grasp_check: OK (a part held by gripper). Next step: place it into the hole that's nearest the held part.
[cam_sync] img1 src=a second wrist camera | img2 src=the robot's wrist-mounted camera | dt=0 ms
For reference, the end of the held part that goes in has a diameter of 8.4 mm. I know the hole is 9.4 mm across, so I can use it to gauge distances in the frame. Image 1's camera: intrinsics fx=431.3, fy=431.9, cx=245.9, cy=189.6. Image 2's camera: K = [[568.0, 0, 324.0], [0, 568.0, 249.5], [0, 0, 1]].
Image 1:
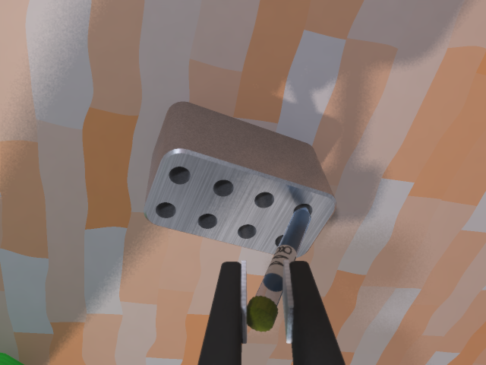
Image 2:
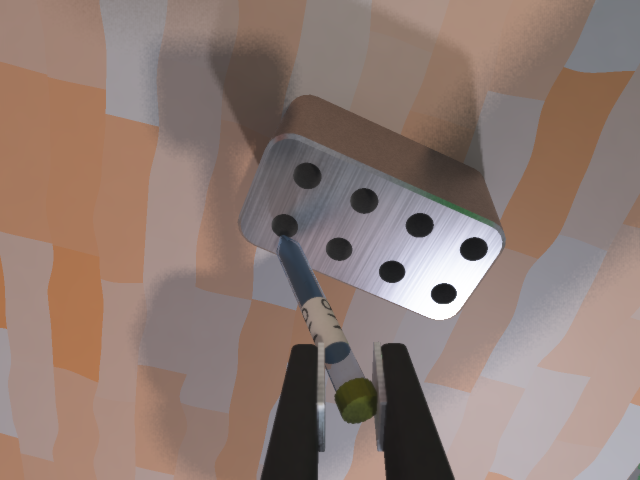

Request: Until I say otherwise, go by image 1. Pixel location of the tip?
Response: [305, 209]

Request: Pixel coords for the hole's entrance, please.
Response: [302, 211]

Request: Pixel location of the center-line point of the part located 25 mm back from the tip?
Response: [293, 237]

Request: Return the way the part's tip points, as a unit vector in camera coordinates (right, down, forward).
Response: [0.32, -0.45, 0.84]

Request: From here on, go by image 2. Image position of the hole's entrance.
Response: [284, 226]

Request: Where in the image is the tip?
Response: [282, 237]

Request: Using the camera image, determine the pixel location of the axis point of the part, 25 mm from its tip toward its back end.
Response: [303, 282]

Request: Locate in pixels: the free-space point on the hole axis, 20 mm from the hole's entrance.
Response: [274, 255]

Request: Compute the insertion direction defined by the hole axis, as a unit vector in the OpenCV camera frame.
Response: [0.10, -0.49, 0.86]

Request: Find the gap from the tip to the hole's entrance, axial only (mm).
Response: 2.4

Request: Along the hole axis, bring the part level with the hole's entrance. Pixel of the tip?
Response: [283, 234]

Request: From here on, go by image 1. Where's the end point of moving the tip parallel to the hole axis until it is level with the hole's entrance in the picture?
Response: [304, 206]

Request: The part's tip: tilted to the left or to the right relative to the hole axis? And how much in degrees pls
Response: 20° right

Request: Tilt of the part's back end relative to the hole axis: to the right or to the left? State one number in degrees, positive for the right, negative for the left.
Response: -20

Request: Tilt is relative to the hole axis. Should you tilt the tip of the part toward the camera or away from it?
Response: toward

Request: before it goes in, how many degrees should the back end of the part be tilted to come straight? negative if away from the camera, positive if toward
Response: -16°

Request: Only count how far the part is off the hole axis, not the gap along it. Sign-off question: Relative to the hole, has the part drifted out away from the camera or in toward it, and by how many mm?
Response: In toward the camera, 2.9 mm

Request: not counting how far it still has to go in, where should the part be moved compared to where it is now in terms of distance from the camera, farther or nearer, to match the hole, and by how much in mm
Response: farther, 2.9 mm
